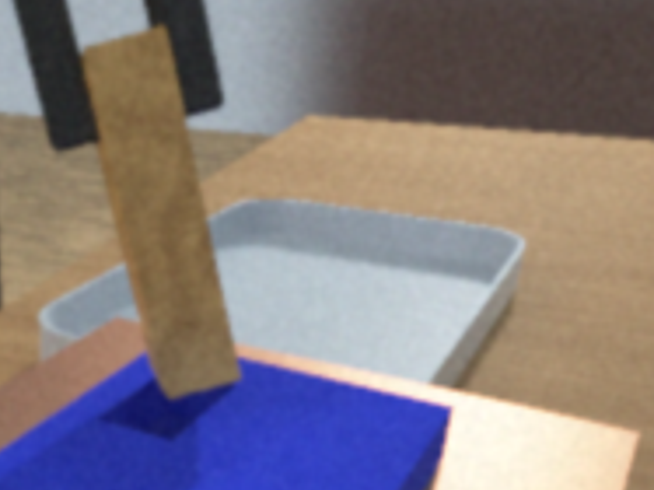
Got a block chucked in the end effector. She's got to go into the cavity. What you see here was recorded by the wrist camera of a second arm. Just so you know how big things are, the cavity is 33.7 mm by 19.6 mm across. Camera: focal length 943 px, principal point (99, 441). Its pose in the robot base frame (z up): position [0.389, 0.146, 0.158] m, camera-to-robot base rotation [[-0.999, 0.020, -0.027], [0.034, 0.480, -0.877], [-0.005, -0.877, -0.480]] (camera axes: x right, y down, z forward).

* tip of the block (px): (193, 374)
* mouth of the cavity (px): (169, 401)
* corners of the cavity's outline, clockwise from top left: (96, 419), (167, 367), (237, 384), (172, 440)
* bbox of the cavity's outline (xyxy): [96, 367, 237, 440]
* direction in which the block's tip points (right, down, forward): [0.25, 0.92, 0.31]
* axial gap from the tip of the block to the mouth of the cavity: 7 mm
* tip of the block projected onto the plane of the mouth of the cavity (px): (192, 402)
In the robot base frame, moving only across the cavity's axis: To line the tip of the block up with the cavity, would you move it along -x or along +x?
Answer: +x
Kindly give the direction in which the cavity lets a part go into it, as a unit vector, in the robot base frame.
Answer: [0.00, 0.00, -1.00]
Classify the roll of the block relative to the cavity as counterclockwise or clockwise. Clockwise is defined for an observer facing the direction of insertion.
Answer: counterclockwise
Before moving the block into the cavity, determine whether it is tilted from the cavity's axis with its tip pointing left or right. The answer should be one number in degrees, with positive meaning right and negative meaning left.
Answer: 15.1
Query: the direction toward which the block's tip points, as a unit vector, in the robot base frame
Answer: [-0.24, 0.18, -0.95]
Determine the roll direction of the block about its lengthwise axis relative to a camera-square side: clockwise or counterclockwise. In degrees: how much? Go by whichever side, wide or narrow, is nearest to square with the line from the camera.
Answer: counterclockwise, 6.4°
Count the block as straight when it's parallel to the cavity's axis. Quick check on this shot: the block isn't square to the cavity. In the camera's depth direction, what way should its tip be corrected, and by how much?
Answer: Away from the camera, 8.7°
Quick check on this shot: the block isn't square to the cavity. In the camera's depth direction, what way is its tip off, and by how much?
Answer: Toward the camera, 8.7°
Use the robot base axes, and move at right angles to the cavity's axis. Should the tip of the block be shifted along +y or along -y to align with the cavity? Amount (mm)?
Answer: -y, 1 mm
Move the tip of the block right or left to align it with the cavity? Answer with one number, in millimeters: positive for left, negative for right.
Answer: 5
